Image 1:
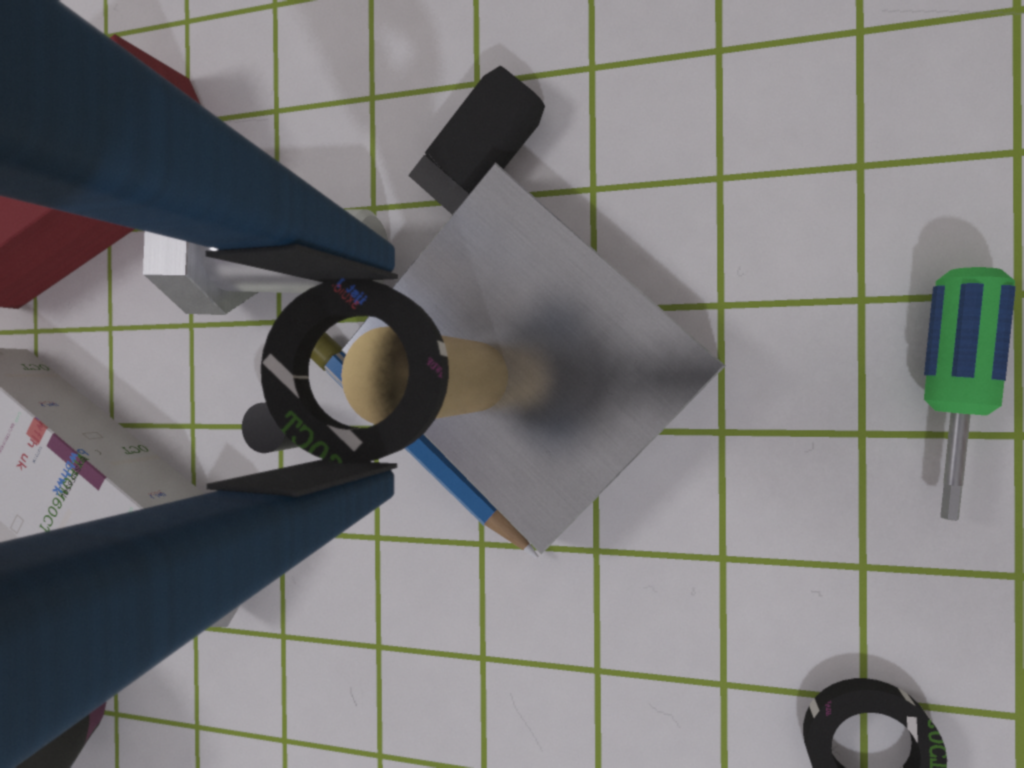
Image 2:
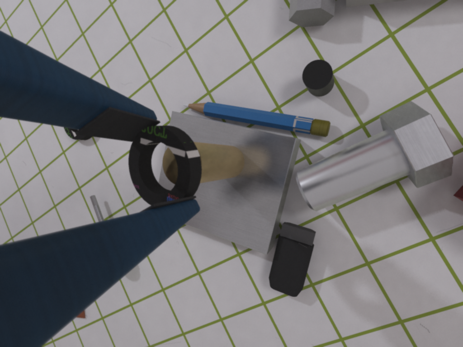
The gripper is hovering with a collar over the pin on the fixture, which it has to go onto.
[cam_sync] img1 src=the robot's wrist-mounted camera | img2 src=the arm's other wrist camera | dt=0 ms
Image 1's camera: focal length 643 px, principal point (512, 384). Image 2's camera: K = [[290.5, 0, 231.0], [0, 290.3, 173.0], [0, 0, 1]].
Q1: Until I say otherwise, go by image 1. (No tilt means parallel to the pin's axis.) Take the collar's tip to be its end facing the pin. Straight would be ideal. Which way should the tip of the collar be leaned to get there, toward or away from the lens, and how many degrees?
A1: Toward the lens, 11°

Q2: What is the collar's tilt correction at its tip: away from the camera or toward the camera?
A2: The tip needs 11° toward the camera.

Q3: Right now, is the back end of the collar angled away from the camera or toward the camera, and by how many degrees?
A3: Toward the camera, 11 degrees

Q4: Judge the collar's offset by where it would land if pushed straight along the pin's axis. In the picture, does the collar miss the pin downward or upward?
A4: It misses upward in the picture.

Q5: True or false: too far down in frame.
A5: False
